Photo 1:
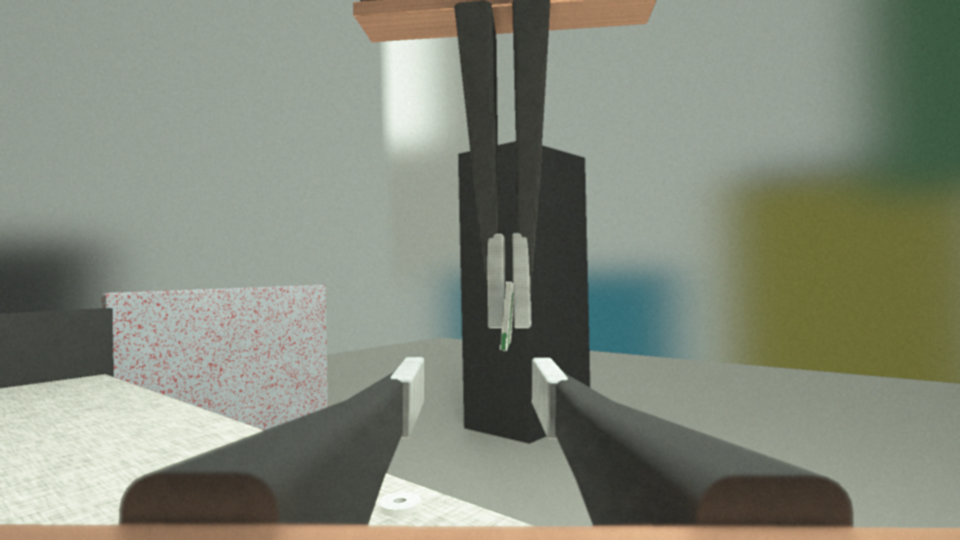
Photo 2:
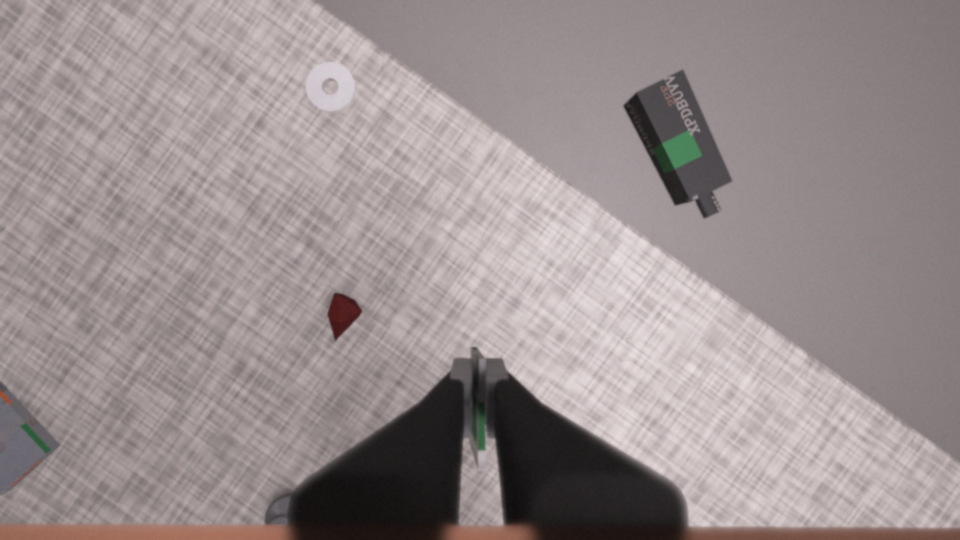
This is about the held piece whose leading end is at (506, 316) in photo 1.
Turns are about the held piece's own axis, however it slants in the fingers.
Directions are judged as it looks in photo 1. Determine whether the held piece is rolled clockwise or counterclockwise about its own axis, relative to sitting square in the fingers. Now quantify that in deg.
6 degrees clockwise
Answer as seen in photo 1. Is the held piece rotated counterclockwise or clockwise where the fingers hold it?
Clockwise
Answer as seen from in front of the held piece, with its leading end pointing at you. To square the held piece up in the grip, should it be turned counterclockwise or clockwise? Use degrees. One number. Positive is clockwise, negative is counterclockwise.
-6
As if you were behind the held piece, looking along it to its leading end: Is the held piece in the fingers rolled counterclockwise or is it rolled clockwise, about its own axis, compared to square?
Counterclockwise
